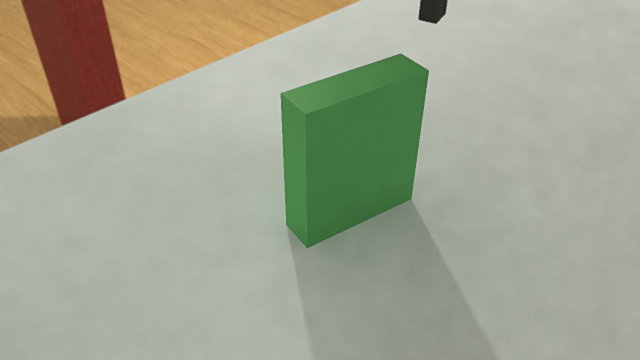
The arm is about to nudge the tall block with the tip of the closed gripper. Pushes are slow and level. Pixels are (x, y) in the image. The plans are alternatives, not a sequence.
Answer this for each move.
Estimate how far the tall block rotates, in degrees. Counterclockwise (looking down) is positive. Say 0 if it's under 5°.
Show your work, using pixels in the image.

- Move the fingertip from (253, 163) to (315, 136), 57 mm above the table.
Center of mass: (353, 152)
The line of the push goes through the center of mass.
That leaves almost no lever to turn it.
Answer: 0

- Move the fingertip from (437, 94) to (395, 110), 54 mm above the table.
Center of mass: (353, 152)
The line of the push goes through the center of mass.
That leaves almost no lever to turn it.
Answer: 0
